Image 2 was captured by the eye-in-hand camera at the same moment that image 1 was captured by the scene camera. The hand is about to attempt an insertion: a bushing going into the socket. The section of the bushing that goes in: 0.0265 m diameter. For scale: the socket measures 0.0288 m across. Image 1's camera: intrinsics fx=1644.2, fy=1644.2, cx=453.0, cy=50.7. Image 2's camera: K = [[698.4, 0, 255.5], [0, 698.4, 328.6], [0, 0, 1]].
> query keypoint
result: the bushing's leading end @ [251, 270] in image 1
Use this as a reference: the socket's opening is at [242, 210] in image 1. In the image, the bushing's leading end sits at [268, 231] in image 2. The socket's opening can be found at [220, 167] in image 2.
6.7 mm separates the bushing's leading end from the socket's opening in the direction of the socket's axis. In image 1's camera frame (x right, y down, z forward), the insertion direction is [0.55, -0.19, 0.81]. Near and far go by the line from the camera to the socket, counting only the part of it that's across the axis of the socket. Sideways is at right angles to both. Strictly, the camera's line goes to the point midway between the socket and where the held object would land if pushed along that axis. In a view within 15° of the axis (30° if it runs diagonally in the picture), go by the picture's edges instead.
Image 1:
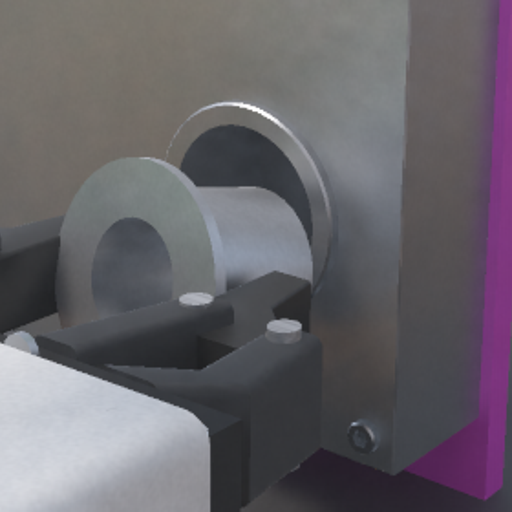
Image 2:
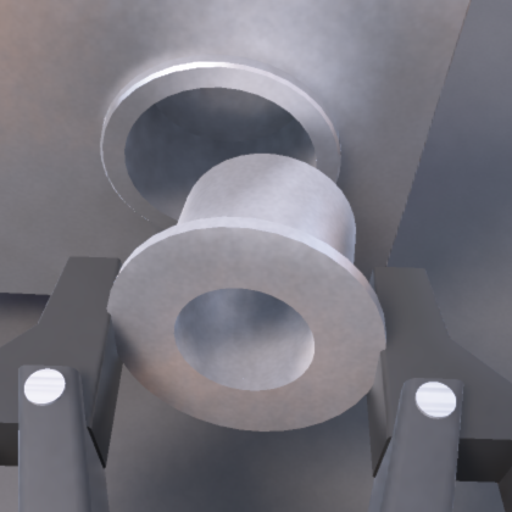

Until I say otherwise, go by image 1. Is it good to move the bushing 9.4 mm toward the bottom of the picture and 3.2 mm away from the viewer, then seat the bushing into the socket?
No. That move goes the wrong way. Tilt the bushing's back end 15° toward the bottom of the picture, pivoting on its leading end. Shift the bushing 9.4 mm toward the top of the picture and 3.2 mm away from the viewer. Then slide it straight in.
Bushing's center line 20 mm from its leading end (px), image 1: [154, 277]
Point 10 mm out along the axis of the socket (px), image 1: [201, 227]
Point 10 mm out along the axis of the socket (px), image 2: [216, 217]
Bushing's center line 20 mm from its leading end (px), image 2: [248, 319]
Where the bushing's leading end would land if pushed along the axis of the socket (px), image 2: [269, 199]
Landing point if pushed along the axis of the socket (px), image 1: [278, 258]
